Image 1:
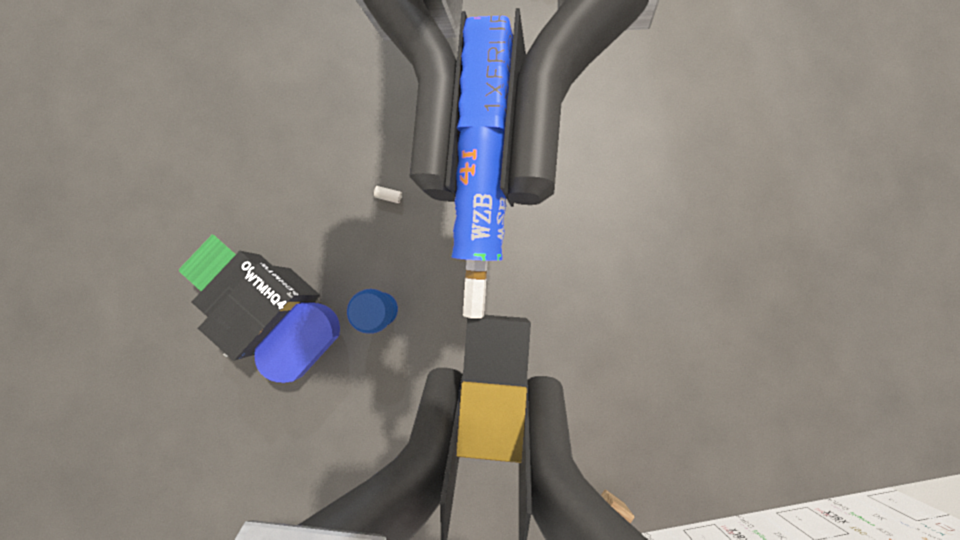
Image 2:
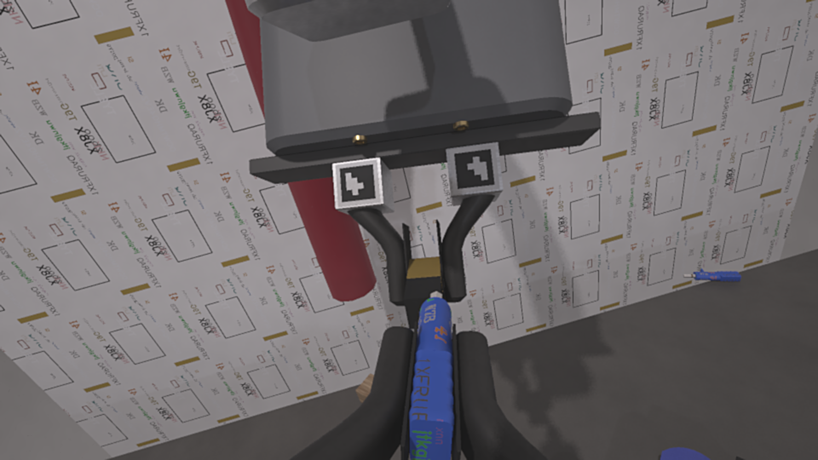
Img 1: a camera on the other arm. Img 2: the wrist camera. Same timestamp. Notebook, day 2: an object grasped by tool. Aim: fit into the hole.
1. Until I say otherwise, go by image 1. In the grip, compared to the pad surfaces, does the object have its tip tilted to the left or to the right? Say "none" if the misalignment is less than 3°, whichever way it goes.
none
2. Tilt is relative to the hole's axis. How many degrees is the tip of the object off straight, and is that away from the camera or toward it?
7°, away from the camera
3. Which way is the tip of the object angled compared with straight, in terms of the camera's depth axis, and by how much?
Away from the camera, 7°
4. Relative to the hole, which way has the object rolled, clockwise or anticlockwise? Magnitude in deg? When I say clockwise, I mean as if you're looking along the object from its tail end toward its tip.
Clockwise, 8°
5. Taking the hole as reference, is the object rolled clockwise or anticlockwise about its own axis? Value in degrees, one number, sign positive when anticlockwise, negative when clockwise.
-8
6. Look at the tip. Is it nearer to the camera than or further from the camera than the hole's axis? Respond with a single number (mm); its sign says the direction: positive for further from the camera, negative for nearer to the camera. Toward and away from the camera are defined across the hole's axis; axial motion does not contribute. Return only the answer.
-6.2
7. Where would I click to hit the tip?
(473, 316)
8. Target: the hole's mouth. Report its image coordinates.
(499, 317)
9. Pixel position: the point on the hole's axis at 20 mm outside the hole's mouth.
(506, 212)
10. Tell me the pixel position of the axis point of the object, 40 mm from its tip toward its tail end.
(488, 77)
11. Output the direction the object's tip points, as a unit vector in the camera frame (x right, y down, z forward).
[-0.06, 0.99, 0.08]
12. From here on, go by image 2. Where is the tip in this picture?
(436, 296)
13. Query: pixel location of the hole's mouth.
(424, 313)
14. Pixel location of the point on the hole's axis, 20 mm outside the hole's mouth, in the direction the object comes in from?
(421, 365)
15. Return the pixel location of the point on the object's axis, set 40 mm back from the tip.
(431, 407)
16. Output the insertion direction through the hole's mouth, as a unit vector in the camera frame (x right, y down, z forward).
[0.08, -0.44, 0.90]
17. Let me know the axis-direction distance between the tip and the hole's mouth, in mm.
0.4 mm
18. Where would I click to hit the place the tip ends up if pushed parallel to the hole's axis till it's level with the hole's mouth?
(436, 295)
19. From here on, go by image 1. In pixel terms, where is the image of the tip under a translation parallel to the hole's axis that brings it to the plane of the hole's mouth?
(473, 318)
